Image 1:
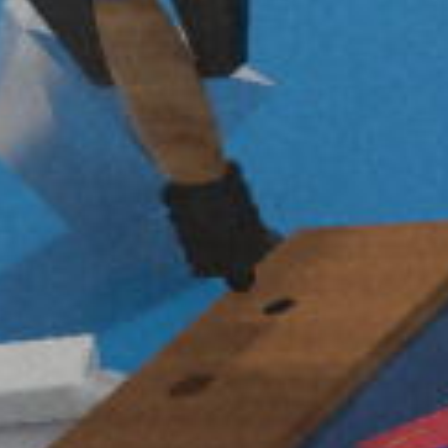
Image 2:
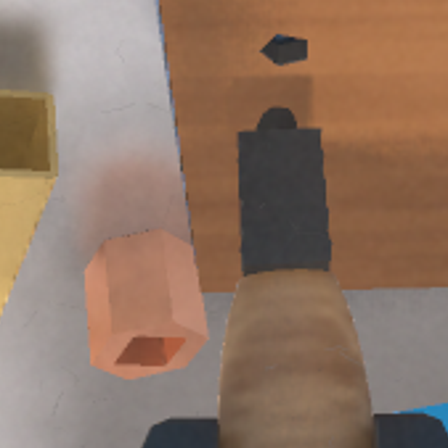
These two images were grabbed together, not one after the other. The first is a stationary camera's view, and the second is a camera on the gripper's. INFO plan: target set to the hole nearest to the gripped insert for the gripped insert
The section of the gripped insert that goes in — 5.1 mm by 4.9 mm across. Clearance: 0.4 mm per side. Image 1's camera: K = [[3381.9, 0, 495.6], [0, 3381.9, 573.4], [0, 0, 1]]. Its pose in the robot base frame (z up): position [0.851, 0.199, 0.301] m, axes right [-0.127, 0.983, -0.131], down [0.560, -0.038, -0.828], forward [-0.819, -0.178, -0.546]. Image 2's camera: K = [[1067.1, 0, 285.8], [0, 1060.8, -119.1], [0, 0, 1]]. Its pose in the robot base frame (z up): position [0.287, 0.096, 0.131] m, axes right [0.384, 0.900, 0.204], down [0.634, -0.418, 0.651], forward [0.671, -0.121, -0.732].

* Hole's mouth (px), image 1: (278, 306)
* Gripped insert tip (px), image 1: (244, 287)
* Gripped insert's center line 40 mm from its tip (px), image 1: (152, 67)
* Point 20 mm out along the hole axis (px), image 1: (237, 194)
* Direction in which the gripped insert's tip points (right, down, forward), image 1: [0.31, 0.79, 0.54]
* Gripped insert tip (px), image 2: (277, 113)
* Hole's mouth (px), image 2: (285, 50)
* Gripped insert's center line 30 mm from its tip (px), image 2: (292, 365)
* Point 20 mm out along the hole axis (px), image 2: (288, 191)
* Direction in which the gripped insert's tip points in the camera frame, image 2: [-0.06, -0.74, 0.67]
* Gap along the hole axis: 0.61 cm
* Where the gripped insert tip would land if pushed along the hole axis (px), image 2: (276, 73)
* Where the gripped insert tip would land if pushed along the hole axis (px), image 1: (256, 321)

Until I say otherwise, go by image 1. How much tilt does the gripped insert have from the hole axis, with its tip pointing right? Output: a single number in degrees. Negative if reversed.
2

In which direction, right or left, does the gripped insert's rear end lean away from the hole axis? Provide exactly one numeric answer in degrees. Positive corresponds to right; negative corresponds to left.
-2

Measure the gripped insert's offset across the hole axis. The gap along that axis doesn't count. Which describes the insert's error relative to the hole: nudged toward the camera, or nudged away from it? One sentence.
It's nudged toward the camera.

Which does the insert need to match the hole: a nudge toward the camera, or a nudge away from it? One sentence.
It needs a nudge away from the camera.

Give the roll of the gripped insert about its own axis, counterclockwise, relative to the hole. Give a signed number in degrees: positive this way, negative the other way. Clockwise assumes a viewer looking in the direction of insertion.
-1

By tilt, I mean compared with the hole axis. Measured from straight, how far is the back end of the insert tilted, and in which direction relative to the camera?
6°, toward the camera

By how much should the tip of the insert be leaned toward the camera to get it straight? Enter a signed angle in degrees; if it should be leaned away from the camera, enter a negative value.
6°

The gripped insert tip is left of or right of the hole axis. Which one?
Left

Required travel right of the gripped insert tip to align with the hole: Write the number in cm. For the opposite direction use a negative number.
0.40
